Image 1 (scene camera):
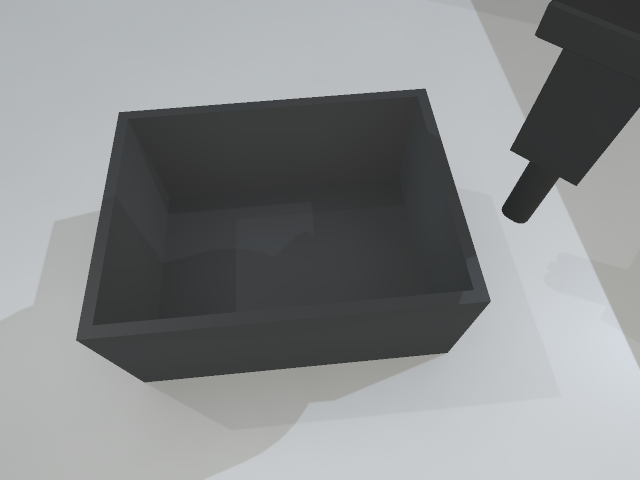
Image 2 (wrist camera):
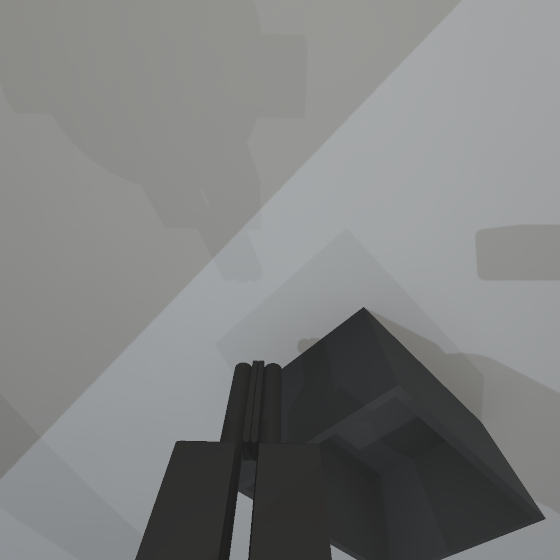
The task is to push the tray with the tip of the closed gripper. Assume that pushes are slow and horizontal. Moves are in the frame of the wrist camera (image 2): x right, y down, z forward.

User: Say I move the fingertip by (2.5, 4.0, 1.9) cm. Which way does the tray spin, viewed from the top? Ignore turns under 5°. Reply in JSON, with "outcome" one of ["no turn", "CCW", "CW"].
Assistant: {"outcome": "CCW"}

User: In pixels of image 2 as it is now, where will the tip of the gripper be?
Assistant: (312, 439)

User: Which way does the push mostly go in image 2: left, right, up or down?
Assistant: down

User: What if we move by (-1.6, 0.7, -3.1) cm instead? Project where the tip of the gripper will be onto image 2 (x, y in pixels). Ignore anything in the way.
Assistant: (203, 416)

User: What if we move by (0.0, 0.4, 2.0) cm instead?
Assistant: (261, 365)
